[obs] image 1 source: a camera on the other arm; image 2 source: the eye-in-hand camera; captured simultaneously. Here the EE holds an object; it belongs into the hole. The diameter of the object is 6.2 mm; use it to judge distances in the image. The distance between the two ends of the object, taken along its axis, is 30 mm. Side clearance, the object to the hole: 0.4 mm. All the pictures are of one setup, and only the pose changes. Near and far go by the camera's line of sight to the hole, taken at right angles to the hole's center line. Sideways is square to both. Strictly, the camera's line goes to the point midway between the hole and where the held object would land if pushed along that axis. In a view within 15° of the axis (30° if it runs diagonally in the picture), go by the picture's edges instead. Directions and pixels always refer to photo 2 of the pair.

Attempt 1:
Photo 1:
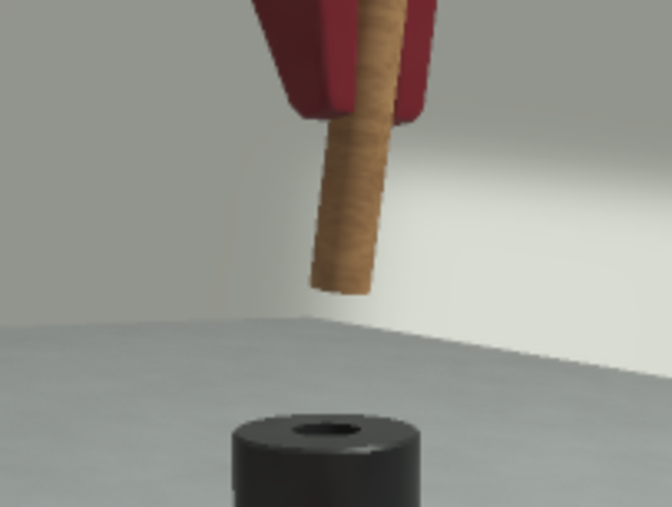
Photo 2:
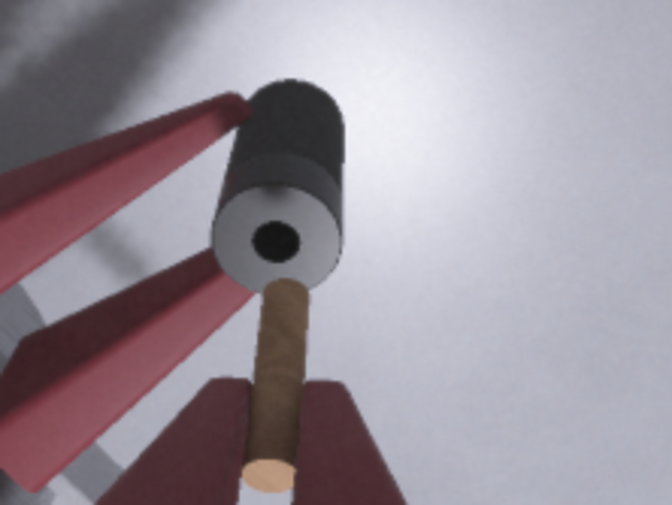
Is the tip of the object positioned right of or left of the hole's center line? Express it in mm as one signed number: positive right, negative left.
2.2

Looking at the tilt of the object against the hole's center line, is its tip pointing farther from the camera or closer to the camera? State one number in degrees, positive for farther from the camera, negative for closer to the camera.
-9

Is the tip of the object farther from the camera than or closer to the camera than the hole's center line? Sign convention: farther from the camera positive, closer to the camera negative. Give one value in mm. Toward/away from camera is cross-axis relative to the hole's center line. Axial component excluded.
-0.3
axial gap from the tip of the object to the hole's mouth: 14.1 mm

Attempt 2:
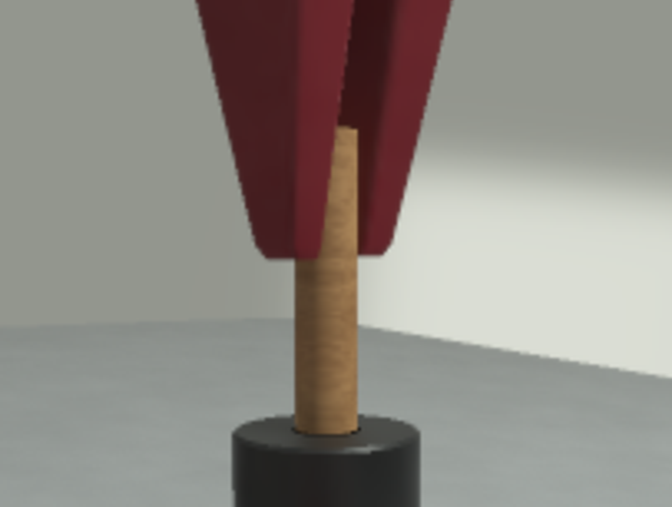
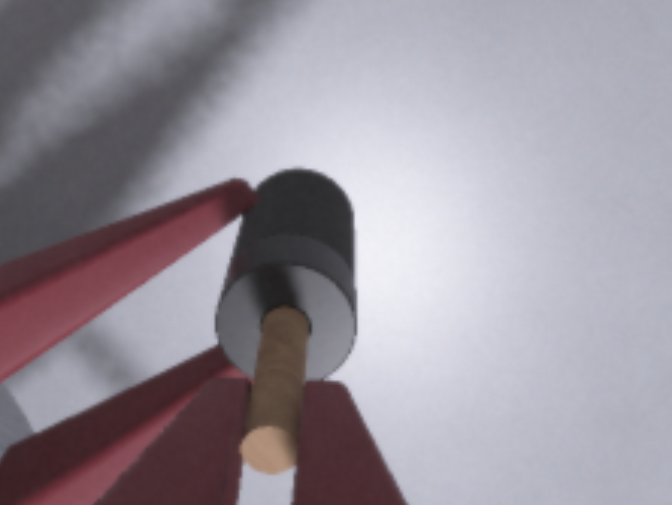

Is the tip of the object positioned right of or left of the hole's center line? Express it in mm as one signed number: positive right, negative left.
0.0

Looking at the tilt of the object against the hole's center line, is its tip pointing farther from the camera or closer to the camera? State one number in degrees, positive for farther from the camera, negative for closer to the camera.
0

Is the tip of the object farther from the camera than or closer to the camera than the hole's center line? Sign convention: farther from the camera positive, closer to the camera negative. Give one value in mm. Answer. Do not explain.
0.0

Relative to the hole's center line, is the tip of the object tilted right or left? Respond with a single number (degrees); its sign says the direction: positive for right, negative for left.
0
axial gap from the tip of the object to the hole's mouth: 0.1 mm

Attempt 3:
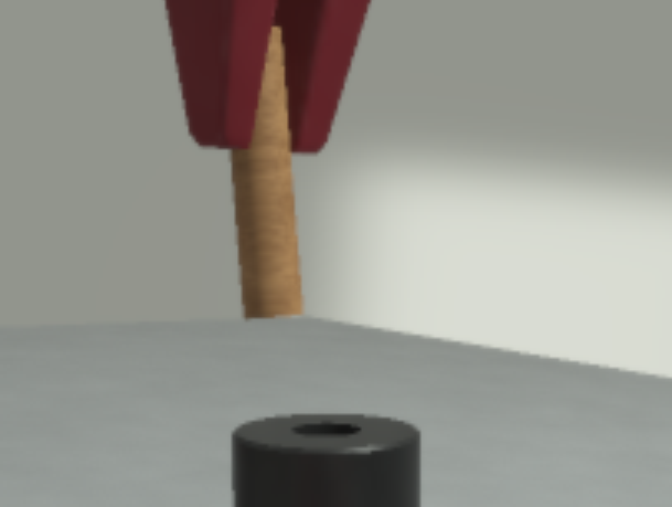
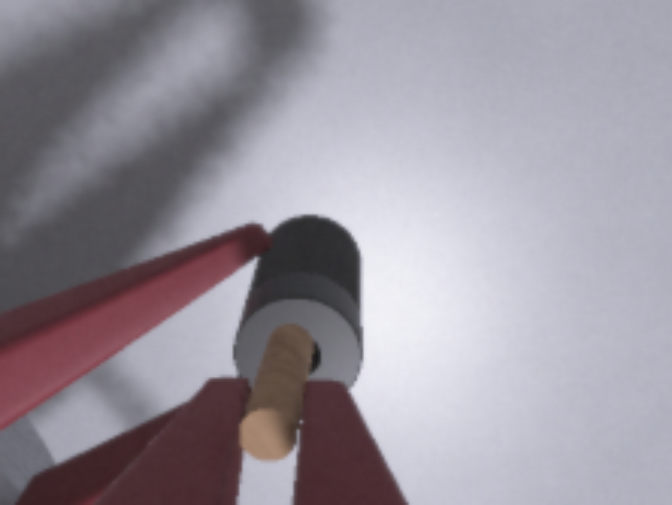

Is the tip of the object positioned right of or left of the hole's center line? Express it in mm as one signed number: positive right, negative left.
-1.2

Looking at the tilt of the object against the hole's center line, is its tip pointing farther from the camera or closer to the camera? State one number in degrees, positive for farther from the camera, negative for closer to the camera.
5

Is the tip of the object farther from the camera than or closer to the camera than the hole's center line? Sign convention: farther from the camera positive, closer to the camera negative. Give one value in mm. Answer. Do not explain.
-6.6

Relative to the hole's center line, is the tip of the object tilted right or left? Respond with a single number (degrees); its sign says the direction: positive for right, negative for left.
2
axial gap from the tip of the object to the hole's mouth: 11.1 mm

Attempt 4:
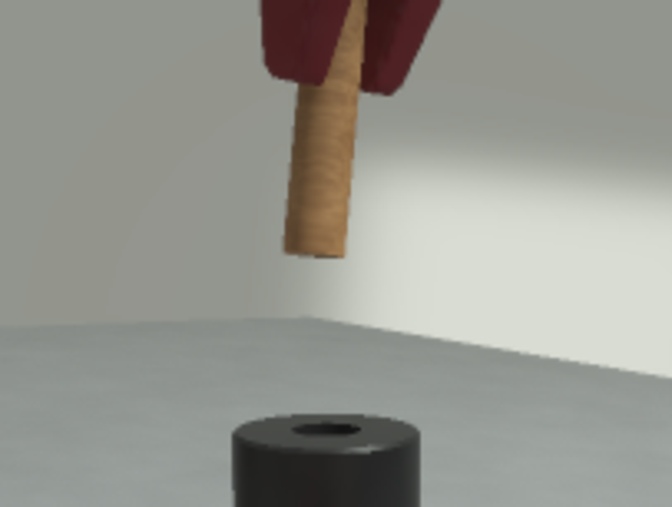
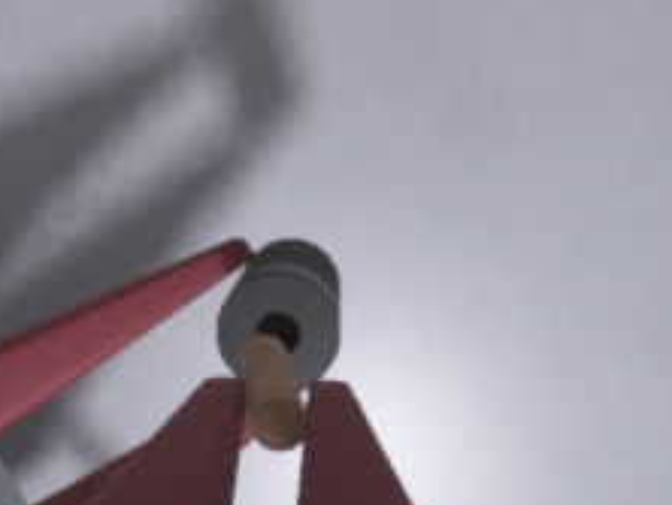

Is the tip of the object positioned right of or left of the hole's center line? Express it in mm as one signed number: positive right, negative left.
-0.9

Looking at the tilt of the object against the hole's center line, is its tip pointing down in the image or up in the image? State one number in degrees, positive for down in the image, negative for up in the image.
0

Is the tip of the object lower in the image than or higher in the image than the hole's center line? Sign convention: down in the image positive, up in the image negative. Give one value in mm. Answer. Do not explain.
-0.8

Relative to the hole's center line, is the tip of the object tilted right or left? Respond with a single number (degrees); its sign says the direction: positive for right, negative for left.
-8
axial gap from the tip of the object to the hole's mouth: 17.5 mm

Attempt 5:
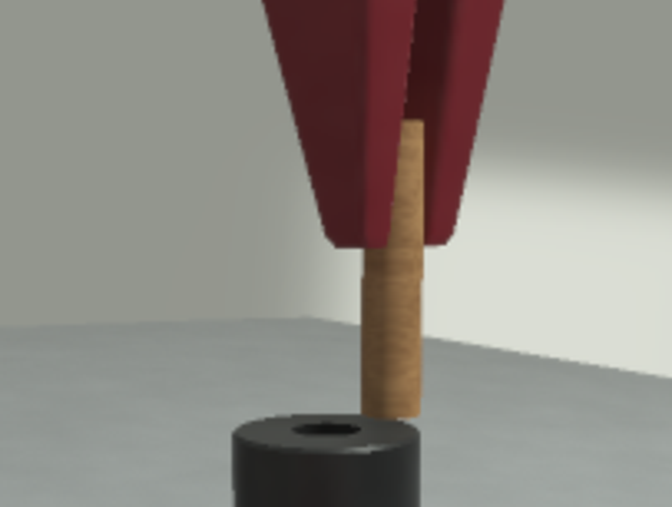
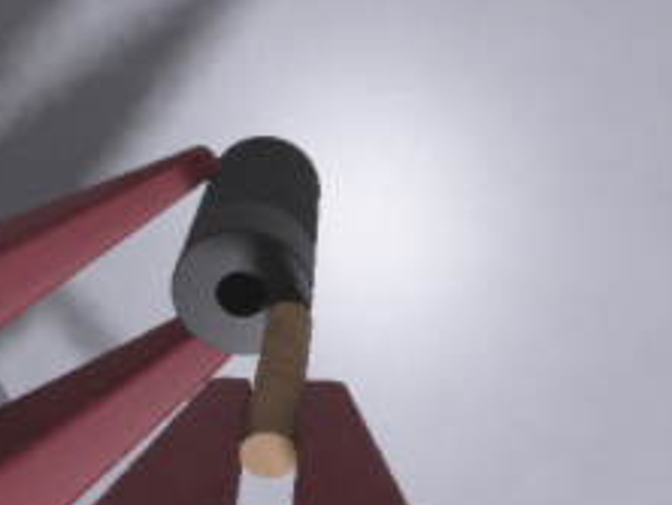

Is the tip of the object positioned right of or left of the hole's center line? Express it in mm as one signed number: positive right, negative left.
6.9

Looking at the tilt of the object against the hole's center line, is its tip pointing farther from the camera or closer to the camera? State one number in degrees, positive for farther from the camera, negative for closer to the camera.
-2

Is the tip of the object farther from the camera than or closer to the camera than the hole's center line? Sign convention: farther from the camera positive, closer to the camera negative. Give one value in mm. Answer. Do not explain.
2.2

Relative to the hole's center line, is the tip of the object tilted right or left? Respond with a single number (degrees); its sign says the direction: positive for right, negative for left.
1
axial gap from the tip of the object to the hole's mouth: 1.2 mm

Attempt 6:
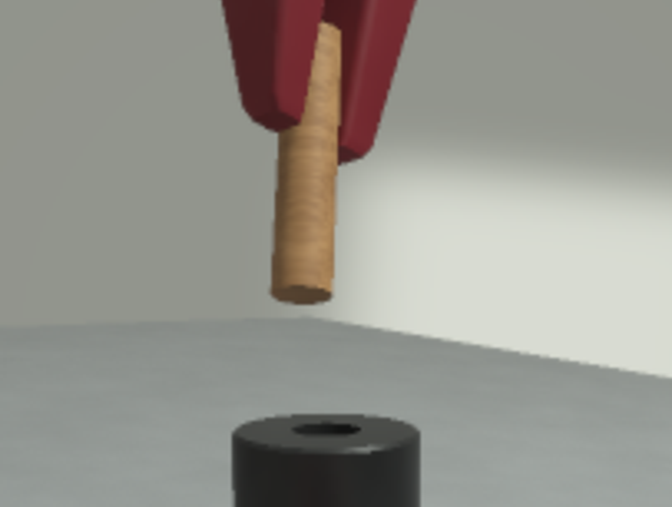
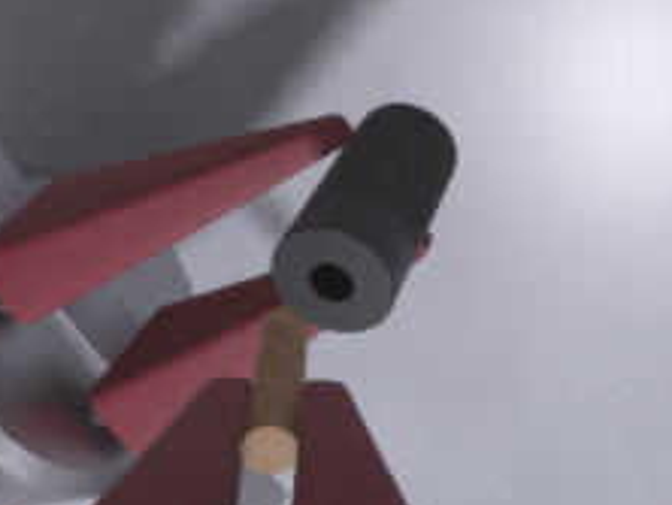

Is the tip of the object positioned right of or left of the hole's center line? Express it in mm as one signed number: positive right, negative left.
-2.3

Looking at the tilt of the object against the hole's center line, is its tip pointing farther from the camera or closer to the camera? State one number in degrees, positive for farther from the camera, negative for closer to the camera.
19

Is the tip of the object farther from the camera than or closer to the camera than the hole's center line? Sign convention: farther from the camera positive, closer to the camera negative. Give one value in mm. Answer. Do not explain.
-0.7

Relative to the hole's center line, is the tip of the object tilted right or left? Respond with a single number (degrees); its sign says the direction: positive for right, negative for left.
-11
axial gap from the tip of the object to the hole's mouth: 13.6 mm
